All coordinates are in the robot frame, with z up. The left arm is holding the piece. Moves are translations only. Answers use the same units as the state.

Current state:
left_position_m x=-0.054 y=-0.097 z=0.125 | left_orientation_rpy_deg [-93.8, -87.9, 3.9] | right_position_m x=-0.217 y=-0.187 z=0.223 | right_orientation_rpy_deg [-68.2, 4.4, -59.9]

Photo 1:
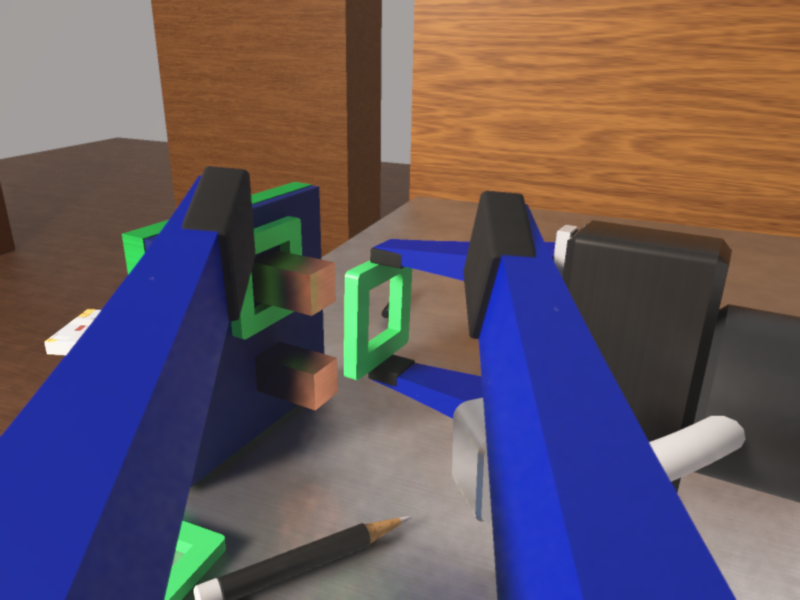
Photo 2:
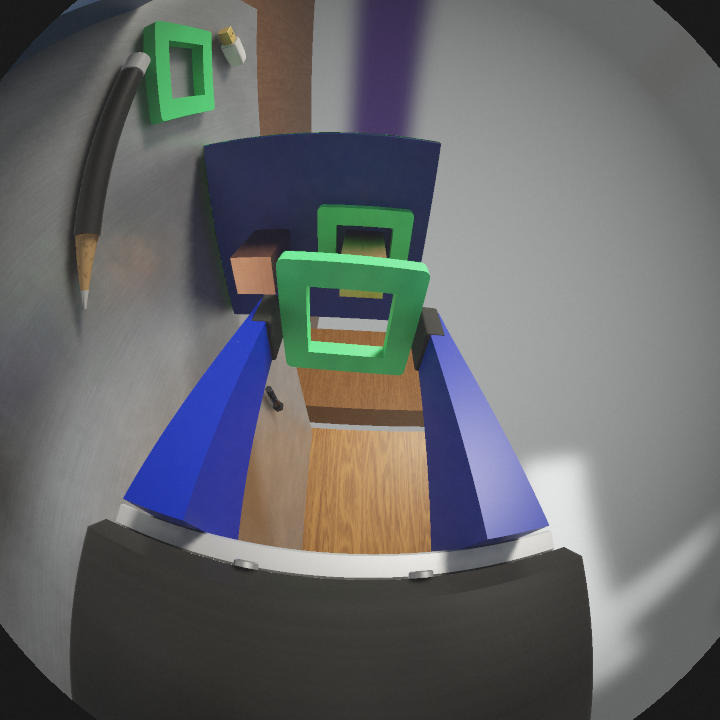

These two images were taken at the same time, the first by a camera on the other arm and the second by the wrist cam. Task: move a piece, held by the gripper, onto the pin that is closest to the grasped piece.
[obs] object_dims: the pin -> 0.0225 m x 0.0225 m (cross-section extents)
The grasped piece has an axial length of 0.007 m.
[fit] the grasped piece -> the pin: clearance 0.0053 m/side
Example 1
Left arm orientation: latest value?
[-93.8, -87.9, 3.9]

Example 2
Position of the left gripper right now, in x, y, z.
x=-0.054 y=-0.097 z=0.125
